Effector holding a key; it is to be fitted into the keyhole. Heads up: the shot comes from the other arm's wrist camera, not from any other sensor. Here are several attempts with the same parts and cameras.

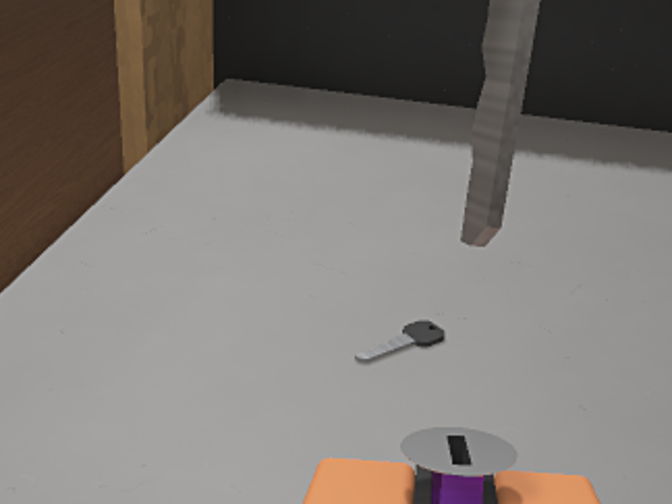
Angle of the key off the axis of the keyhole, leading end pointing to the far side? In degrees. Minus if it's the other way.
-1
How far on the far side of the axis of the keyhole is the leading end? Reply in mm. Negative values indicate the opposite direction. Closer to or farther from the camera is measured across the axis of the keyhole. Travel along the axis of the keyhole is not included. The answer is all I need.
2.7
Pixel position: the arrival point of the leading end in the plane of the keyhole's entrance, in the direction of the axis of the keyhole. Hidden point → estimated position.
(456, 441)

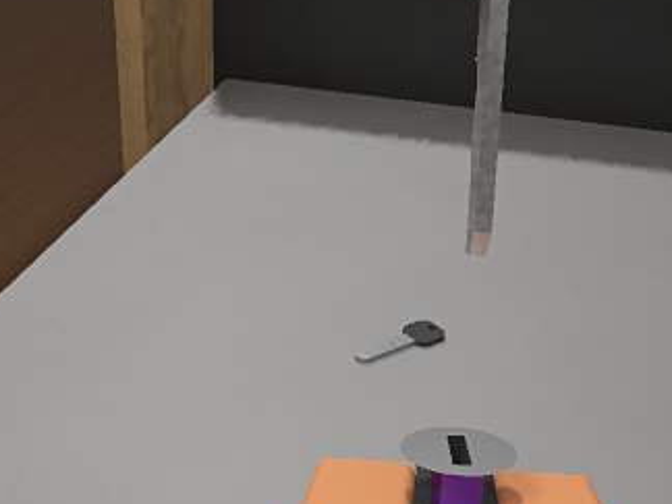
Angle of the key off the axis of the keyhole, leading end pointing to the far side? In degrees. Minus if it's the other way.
-6
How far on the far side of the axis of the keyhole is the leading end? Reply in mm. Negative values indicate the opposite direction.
0.0
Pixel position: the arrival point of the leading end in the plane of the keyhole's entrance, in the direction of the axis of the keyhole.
(459, 450)

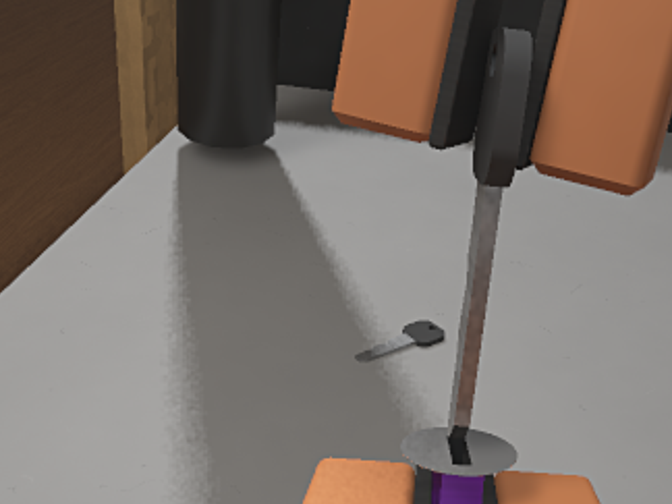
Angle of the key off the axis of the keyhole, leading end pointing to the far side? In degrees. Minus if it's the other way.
0
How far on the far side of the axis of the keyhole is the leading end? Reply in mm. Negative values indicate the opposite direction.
4.4
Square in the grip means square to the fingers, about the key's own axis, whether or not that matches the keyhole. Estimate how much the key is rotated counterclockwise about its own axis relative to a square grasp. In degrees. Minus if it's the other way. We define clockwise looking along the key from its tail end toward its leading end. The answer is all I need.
22
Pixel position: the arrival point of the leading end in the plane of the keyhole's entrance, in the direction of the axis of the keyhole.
(455, 435)

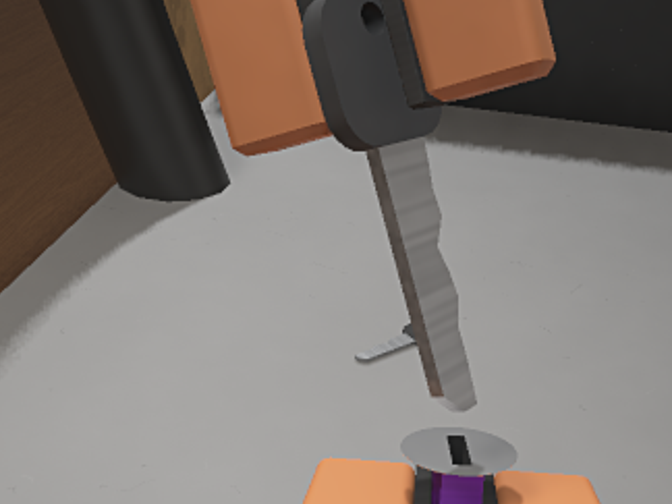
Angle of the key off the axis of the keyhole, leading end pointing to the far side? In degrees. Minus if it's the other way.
-4
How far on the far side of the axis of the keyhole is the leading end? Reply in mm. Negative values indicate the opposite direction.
-1.4
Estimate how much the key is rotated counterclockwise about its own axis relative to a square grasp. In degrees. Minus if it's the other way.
-22
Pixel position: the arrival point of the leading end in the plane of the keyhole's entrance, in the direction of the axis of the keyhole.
(460, 455)

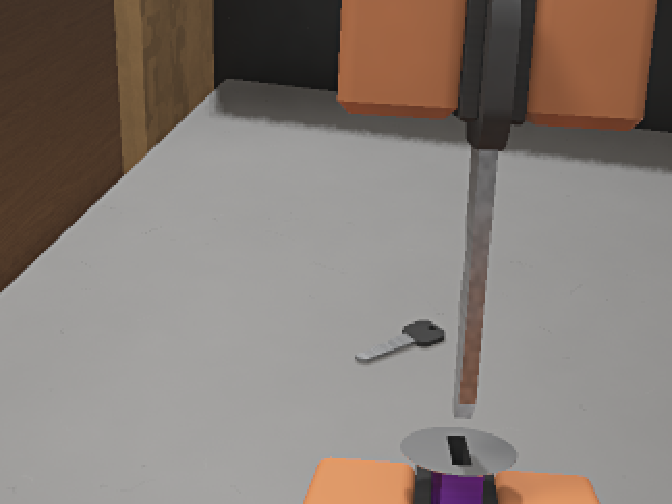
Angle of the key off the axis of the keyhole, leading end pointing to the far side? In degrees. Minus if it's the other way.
0
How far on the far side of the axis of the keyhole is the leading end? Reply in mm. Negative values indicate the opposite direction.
0.0
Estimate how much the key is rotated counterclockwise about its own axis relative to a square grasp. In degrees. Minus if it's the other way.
0
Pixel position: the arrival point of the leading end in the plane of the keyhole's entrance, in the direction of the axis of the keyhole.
(458, 450)

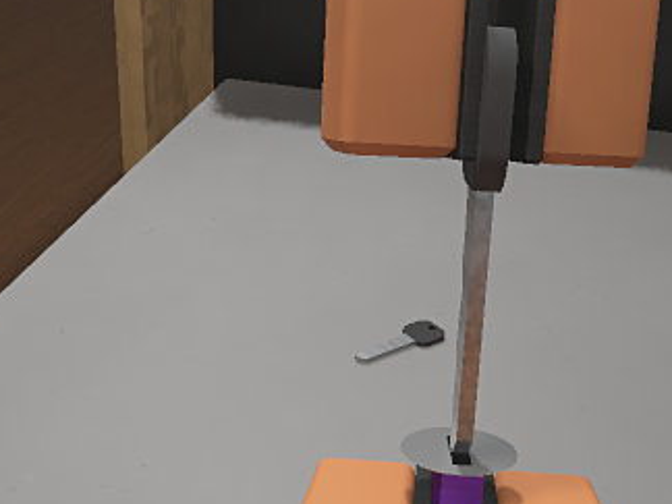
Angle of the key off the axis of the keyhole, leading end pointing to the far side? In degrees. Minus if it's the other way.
0
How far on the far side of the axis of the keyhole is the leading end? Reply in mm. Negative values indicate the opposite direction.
0.0
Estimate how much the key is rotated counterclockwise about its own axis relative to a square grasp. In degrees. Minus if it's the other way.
-14
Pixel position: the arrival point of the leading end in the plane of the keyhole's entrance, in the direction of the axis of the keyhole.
(458, 450)
